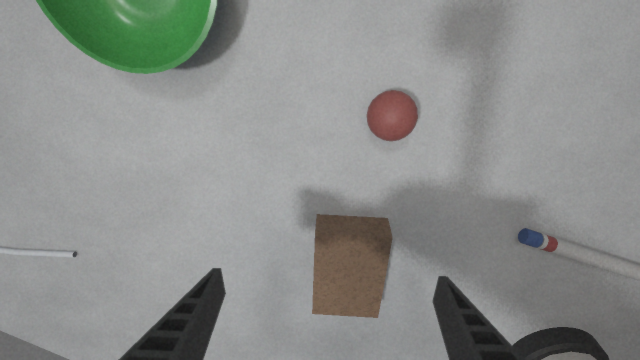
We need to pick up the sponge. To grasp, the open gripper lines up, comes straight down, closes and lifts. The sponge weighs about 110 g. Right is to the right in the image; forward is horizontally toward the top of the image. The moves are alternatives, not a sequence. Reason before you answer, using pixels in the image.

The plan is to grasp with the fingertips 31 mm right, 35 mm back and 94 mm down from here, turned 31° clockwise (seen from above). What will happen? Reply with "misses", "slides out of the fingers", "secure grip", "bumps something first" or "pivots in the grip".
Open fingertips: (313, 197) and (419, 256)
Their height above the table: 13 mm
Way in: clear.
The fingers overlap it by 12 mm from their tips.
They meet a corner or a slope.
That's too steep for friction to hold.
Answer: slides out of the fingers

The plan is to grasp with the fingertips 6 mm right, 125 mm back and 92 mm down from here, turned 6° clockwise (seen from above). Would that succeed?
Open fingertips: (279, 300) and (390, 313)
Their height above the table: 14 mm
Way in: clear.
The fingers overlap it by 11 mm from their tips.
Width at the pads: 58 mm
Once gripped, the pads press on it head-on.
Weight: about 110 g
Center of mass: (348, 267), 44 mm horizontally from the middle of where it's gripped
The pads can hold that.
Answer: Yes

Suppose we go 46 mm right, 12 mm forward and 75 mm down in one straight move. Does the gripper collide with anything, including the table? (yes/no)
Path of the gripper's tip: (328, 285) to (399, 187)
Height above the table: 107 mm to 31 mm
Nothing is in the way.
Answer: no
